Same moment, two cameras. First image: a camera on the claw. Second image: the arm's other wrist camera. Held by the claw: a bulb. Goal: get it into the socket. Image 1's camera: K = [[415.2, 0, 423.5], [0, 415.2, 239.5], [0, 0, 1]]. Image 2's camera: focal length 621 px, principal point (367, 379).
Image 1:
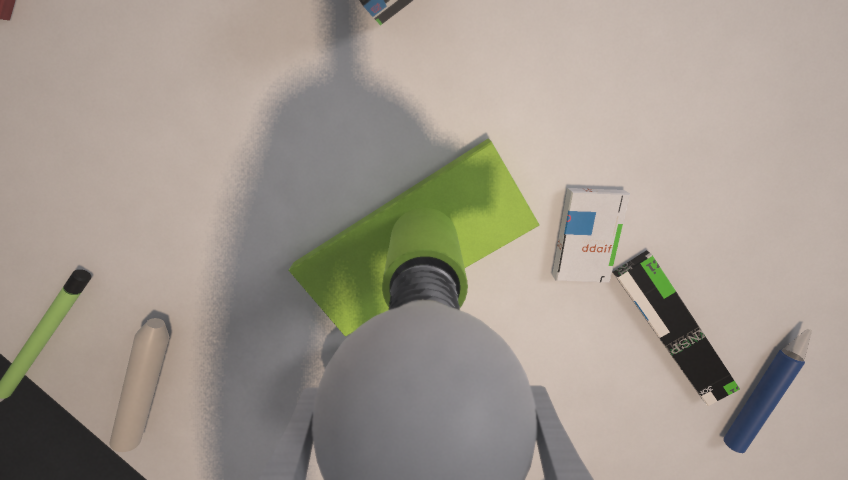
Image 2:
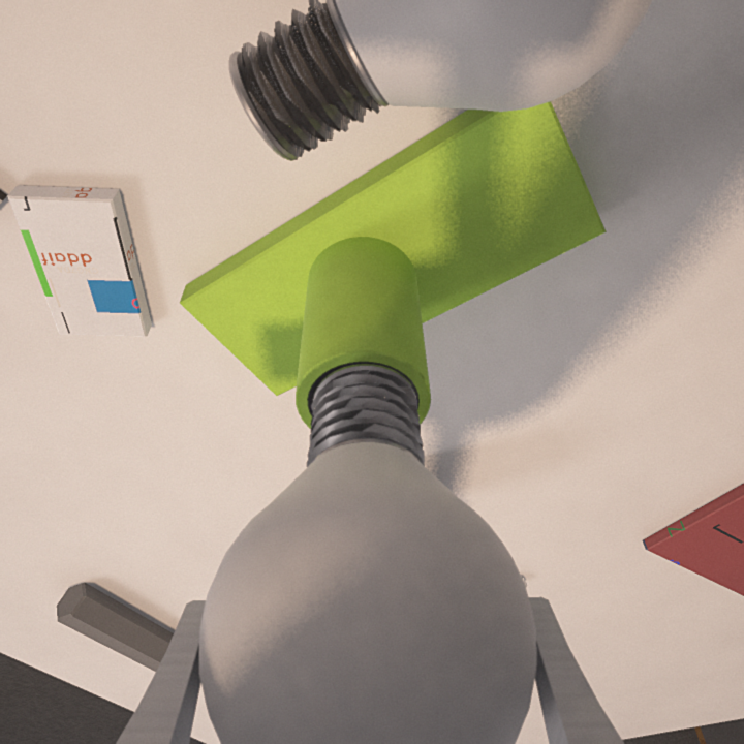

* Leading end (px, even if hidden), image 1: (423, 292)
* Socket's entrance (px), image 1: (424, 288)
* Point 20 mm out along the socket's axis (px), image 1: (425, 317)
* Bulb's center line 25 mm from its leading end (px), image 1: (424, 332)
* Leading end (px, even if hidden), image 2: (365, 402)
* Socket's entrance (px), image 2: (363, 403)
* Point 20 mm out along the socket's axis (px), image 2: (363, 467)
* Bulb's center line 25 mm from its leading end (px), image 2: (365, 481)
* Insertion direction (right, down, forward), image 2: [-0.01, -0.68, 0.73]
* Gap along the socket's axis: 0.07 cm
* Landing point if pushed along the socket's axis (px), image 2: (365, 400)
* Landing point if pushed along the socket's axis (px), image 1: (423, 291)
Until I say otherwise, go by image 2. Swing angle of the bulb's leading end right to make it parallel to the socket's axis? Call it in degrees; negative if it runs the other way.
0
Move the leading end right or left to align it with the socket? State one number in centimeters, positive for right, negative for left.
-0.04
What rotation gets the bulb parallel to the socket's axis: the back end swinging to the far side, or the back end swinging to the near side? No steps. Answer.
Far side
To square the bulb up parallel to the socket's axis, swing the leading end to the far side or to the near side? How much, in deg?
3° to the near side
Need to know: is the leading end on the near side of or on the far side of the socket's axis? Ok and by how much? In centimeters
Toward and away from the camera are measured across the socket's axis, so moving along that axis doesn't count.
0.11 cm to the near side
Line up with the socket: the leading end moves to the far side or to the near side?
Far side
